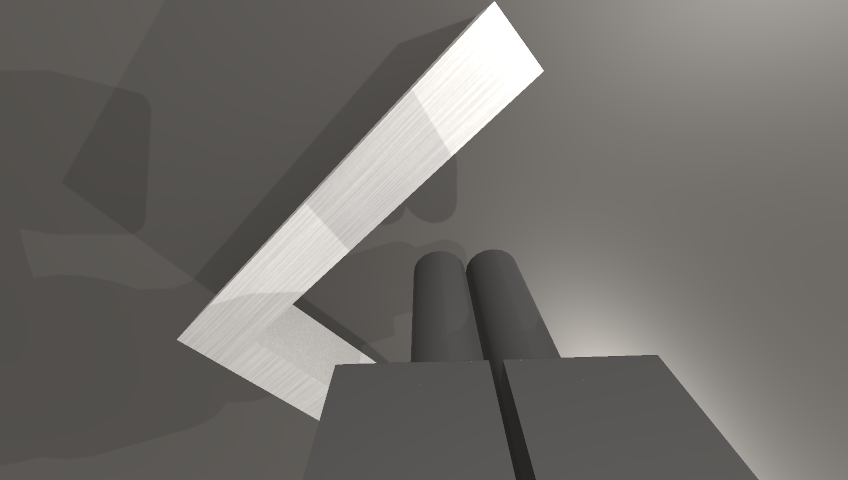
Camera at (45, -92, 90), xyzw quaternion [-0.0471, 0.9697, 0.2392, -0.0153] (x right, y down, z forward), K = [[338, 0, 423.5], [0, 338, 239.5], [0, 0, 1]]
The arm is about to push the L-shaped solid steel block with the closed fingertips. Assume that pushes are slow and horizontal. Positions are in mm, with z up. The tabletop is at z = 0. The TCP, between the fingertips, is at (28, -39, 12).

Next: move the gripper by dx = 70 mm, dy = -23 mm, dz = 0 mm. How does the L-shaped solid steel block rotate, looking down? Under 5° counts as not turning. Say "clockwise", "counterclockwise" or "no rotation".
counterclockwise

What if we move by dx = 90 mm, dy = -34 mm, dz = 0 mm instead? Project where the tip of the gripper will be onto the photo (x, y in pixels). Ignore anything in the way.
(81, 125)
